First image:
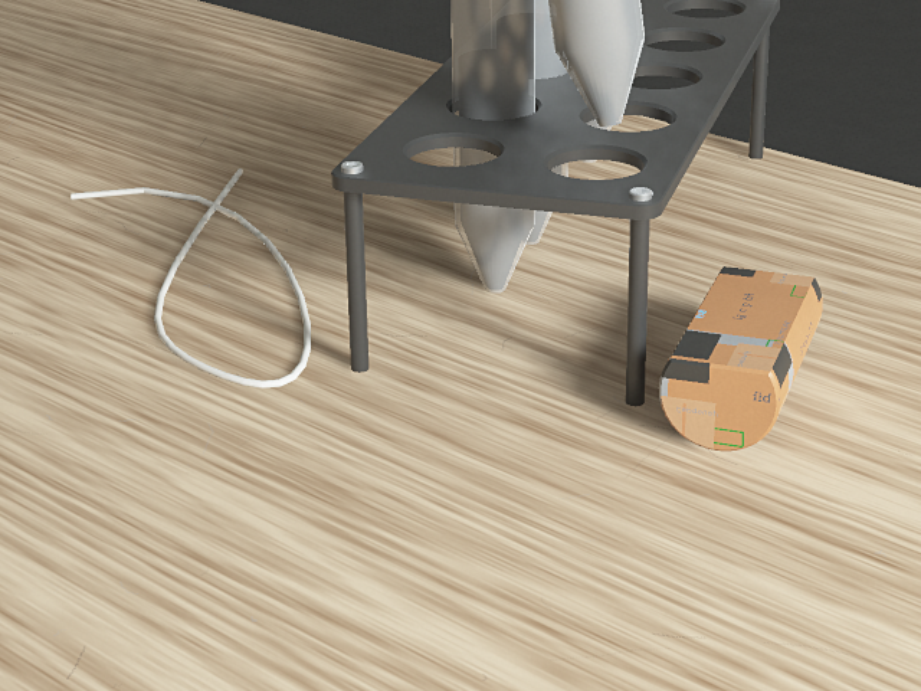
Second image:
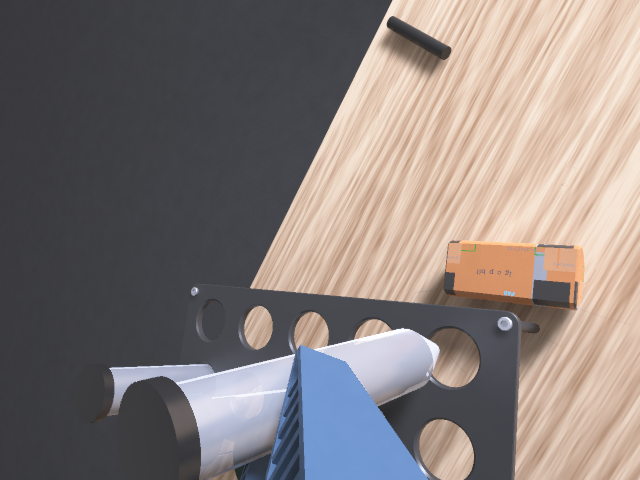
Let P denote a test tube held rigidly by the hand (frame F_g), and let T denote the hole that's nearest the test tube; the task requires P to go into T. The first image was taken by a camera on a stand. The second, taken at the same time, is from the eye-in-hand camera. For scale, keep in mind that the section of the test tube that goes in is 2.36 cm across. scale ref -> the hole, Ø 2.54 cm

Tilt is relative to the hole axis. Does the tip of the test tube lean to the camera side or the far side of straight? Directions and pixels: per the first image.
It leans to the camera side, by 9°.
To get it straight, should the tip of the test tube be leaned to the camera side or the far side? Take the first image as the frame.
Lean it 9° to the far side.
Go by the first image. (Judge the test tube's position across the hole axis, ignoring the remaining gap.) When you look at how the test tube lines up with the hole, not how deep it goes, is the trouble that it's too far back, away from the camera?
Yes
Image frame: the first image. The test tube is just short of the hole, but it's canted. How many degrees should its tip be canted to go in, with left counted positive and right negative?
+8°
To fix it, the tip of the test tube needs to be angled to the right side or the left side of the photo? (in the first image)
It needs to be angled to the left side.
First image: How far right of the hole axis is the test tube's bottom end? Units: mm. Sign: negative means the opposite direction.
4
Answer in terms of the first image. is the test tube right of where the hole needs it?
yes
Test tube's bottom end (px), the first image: x=609, y=123
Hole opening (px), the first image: x=595, y=161
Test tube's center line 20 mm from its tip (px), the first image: x=600, y=48
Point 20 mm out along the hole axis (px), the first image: x=596, y=88
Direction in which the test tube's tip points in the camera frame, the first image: [0.15, 0.95, 0.27]
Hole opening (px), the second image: x=449, y=357
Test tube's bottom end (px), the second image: x=433, y=349
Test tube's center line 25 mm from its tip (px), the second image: x=401, y=360
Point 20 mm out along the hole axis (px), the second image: x=431, y=358
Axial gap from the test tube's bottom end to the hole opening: 9 mm
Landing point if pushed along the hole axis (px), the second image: x=441, y=349
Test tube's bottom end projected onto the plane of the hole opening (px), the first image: x=609, y=157
